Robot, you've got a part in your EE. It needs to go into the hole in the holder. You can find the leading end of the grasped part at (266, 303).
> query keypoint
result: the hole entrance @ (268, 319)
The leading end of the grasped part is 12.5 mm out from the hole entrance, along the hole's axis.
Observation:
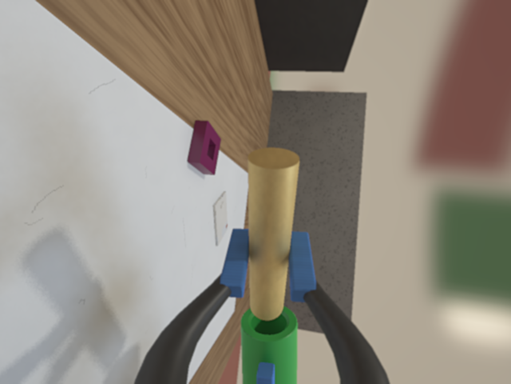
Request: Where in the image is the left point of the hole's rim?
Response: (250, 319)
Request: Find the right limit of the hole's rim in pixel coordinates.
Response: (286, 319)
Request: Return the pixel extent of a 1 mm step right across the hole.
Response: 1.8
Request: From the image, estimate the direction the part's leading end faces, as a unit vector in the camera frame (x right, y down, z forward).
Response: [-0.02, 0.85, 0.52]
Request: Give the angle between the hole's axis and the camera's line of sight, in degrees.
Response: 54°
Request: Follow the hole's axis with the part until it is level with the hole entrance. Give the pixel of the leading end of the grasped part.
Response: (266, 324)
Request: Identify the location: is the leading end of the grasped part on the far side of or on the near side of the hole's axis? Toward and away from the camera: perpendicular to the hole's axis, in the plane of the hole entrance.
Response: Near side
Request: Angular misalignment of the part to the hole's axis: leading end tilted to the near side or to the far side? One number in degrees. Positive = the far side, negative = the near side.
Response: 25
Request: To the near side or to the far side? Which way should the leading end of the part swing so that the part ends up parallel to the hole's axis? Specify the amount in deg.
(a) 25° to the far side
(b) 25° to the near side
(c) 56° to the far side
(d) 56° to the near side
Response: b
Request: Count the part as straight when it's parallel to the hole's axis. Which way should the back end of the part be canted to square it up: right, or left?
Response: It should be canted left.
